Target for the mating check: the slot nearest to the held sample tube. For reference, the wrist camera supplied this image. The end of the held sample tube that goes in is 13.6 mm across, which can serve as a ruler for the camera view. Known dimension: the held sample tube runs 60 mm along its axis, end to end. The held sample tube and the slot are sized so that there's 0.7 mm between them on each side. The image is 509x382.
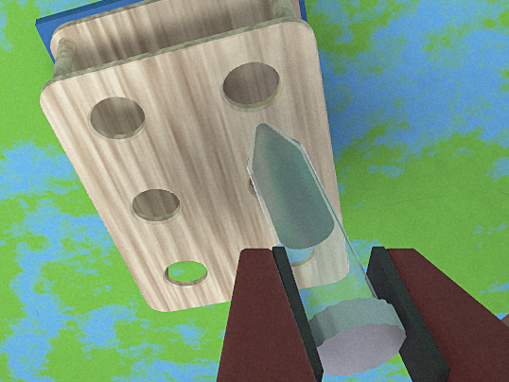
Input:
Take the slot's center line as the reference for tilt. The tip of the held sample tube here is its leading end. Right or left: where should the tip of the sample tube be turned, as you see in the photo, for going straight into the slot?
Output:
right
